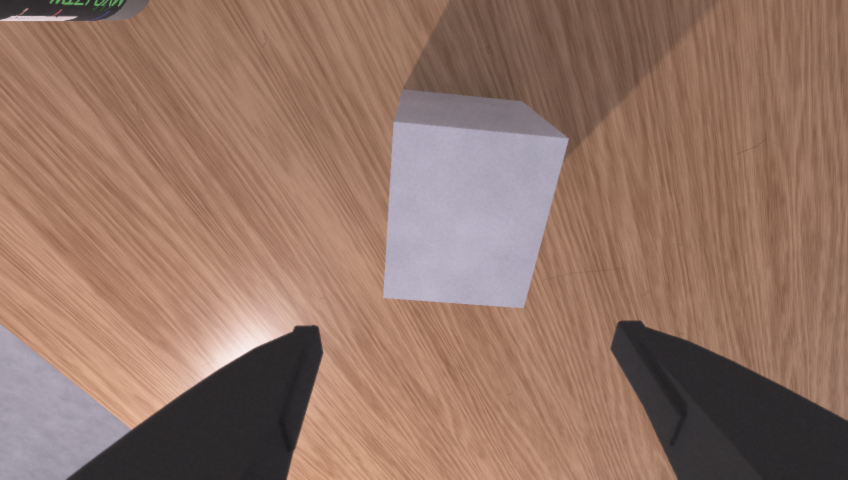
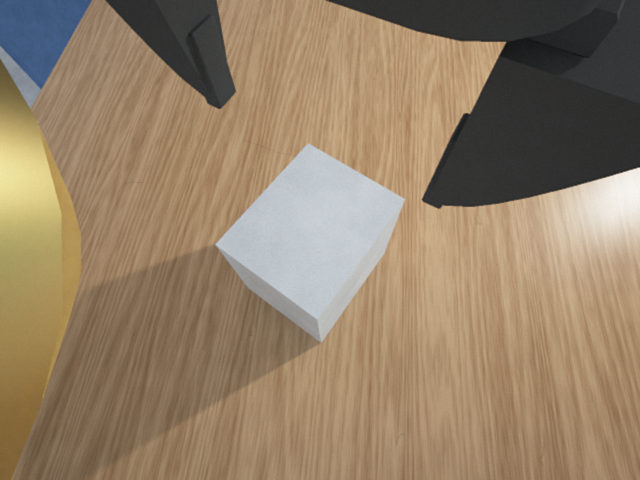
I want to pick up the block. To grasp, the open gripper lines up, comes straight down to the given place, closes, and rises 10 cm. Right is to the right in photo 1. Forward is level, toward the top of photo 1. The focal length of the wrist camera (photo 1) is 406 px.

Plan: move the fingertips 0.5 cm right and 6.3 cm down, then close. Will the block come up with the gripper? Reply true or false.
true
